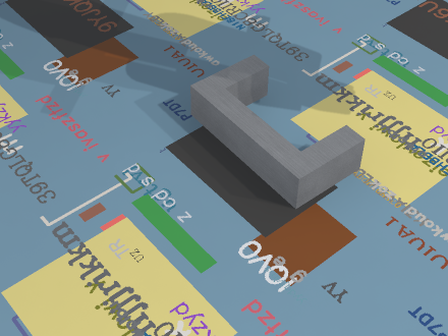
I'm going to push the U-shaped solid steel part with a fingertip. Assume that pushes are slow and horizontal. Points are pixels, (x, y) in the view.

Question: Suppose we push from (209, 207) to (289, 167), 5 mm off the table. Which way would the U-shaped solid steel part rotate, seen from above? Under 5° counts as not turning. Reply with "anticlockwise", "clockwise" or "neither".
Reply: anticlockwise
